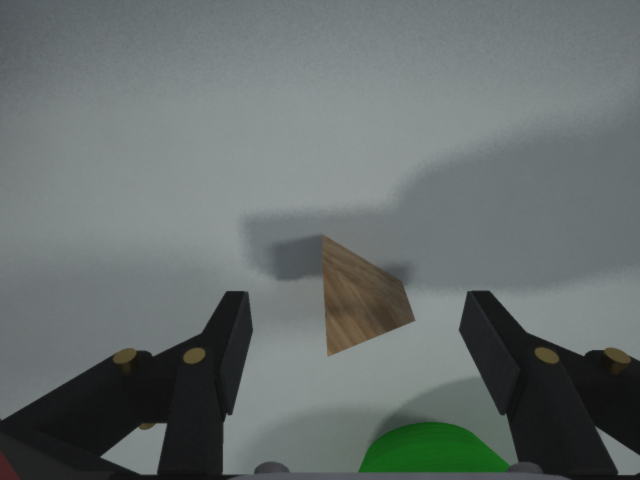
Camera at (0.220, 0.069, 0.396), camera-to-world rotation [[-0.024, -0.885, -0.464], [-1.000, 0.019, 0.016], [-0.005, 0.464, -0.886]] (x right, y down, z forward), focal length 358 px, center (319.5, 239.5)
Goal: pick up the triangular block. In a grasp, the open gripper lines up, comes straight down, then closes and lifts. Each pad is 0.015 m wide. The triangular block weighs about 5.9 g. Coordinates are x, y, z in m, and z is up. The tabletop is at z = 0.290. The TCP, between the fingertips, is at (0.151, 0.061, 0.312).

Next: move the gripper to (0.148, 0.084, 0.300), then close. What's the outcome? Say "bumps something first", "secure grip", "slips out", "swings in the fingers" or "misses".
bumps something first

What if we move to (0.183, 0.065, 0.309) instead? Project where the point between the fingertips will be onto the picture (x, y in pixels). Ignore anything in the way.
(339, 208)

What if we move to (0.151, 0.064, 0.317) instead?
(346, 324)

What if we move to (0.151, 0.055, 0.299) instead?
(370, 286)

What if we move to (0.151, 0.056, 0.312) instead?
(372, 310)

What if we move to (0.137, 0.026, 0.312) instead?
(465, 345)
